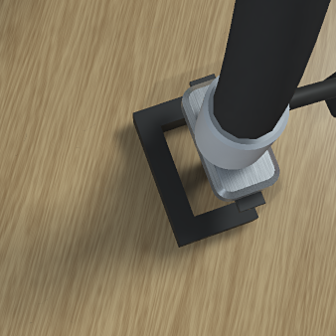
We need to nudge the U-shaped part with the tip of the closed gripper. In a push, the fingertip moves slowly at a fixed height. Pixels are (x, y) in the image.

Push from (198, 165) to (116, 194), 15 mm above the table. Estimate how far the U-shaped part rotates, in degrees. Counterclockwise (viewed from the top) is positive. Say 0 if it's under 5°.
0

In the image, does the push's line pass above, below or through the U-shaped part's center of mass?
Through it

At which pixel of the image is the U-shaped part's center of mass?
(183, 171)

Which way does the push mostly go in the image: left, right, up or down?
left
